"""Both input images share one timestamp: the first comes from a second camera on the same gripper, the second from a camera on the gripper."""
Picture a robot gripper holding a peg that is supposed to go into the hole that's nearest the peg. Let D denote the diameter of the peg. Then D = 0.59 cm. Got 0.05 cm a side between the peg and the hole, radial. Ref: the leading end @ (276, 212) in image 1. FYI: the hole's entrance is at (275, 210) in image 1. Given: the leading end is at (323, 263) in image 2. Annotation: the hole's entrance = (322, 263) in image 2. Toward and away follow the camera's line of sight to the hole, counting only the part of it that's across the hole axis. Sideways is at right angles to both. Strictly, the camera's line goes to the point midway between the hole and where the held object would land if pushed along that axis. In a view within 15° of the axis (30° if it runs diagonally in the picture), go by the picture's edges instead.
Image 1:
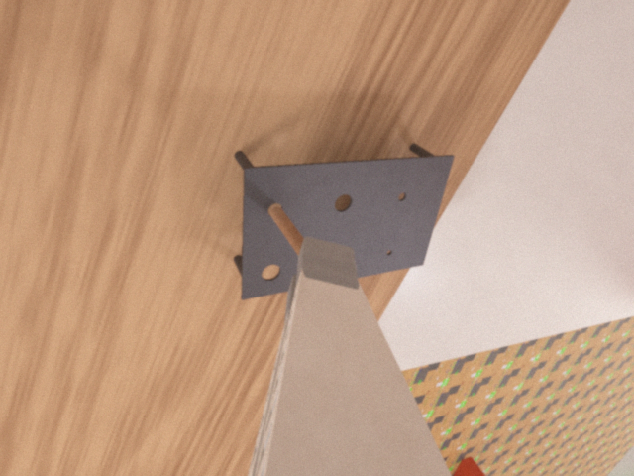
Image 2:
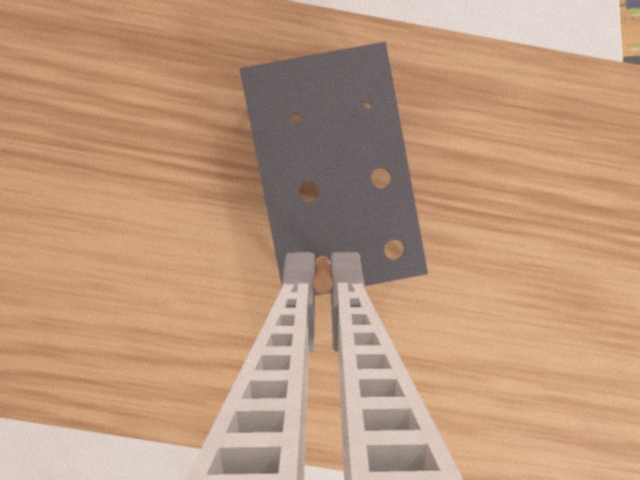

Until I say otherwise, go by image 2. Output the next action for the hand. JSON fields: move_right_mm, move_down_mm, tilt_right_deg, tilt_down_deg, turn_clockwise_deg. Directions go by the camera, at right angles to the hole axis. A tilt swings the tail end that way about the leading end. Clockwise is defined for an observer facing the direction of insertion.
{"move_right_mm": -0.1, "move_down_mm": 0.0, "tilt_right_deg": 0, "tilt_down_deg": 0, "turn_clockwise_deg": 0}
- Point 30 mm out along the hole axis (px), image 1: (300, 245)
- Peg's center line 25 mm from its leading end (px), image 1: (297, 241)
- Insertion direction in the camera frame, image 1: [-0.43, -0.51, 0.75]
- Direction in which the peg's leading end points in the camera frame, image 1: [-0.43, -0.51, 0.75]
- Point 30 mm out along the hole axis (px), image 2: (322, 269)
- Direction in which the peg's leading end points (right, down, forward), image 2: [-0.02, -0.03, 1.00]
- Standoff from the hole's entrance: 1.7 mm
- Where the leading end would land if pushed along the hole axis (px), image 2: (323, 263)
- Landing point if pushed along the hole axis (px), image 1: (275, 210)
